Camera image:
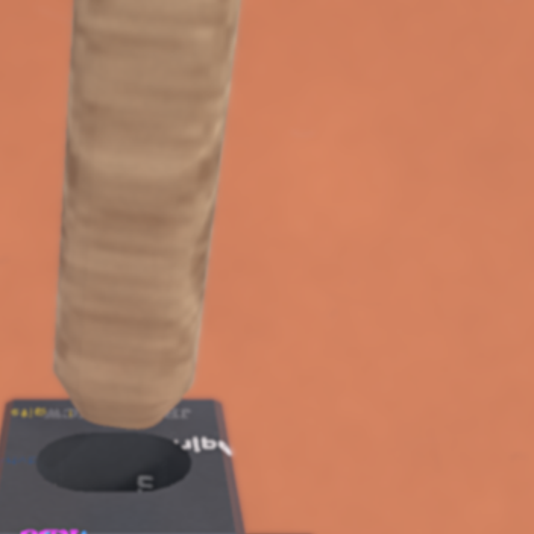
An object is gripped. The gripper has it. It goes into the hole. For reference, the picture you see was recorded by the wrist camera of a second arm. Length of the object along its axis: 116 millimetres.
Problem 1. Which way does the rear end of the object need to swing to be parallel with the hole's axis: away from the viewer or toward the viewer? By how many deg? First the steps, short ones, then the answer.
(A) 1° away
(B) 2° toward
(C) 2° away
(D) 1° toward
Leading end at [119, 411]
30 mm back along its center line: [149, 74]
If it were straight, that would be at [120, 70]
The difference has a component of 2.5 px toward the viewer
At about 2.76 px/mm, that's 2.5 / 2.76 = 0.9 mm
Its rear end leans asin(0.9 / 30) = 2° that way, so its leading end points away from the viewer
Final answer: C
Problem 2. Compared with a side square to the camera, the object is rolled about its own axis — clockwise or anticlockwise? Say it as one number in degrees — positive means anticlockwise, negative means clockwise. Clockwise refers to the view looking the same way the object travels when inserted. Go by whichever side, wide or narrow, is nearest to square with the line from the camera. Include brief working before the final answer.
Across its leading end, its midline runs from [78, 406] to [161, 417]
Square to the camera, that would run from [78, 408] to [161, 415]
So it's rolled about 5° clockwise
Final answer: -5
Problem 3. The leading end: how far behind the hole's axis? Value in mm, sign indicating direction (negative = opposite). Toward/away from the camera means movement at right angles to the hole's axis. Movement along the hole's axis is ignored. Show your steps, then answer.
Leading end at [119, 411], hole at [113, 461]
Gap along the axis ≈ 5.9 mm
Pushed straight in, it lands at [119, 468]
Its miss has a component of 7.2 px toward the viewer
Scale that way ≈ 5.6 px/mm
Offset = 7.2 / 5.6 = 1.3 mm
Final answer: -1.3
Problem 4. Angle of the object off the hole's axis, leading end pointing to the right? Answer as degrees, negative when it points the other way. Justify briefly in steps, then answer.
Leading end at [119, 411]
30 mm back along its center line: [149, 74]
If it were straight, that would be at [120, 70]
The difference has a component of 28.9 px to the right
At about 12.98 px/mm, that's 28.9 / 12.98 = 2.2 mm
Its rear end leans asin(2.2 / 30) = 4° that way, so its leading end points to the left
Final answer: -4
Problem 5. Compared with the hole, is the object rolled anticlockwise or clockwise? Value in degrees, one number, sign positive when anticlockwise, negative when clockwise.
-8
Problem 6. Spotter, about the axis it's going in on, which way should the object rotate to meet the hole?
Counterclockwise
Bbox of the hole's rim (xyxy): [36, 432, 191, 492]
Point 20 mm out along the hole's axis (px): [113, 257]
